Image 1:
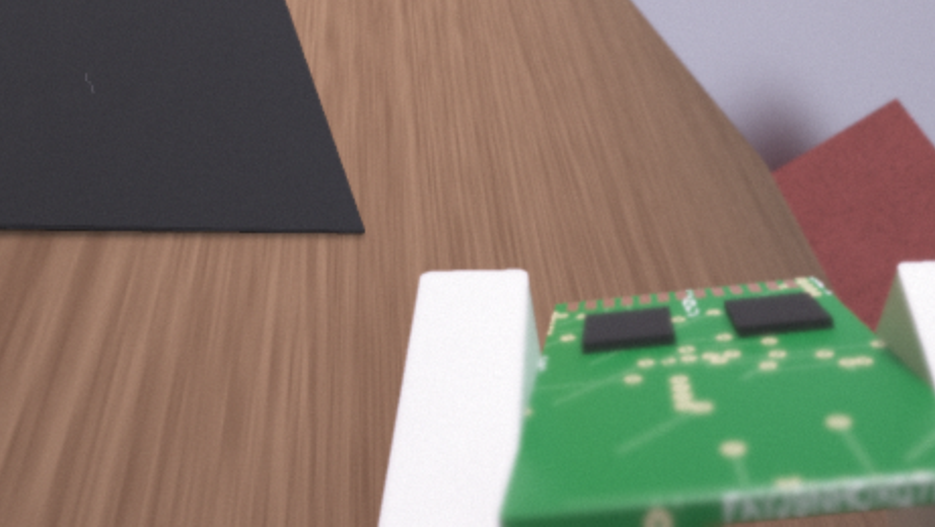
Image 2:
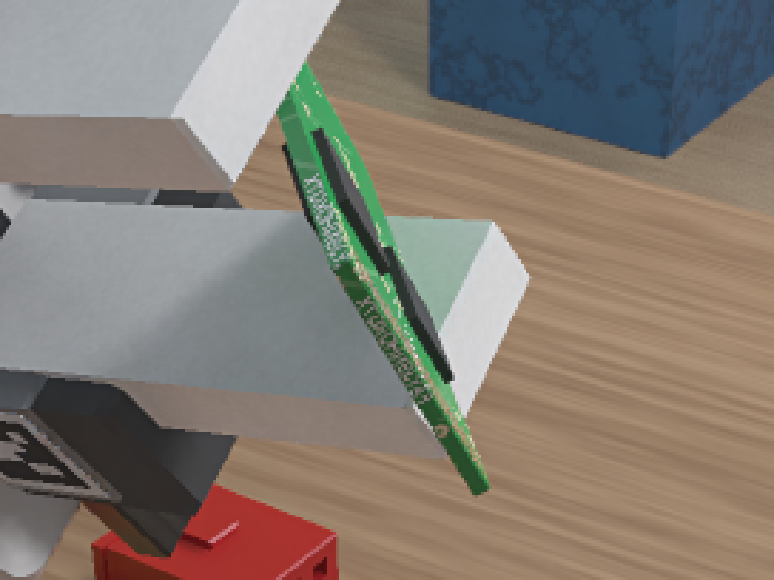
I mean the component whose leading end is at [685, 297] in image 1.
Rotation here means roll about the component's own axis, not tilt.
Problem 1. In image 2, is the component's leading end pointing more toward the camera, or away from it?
Toward

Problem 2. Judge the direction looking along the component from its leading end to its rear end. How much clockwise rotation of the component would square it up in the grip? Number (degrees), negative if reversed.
-5
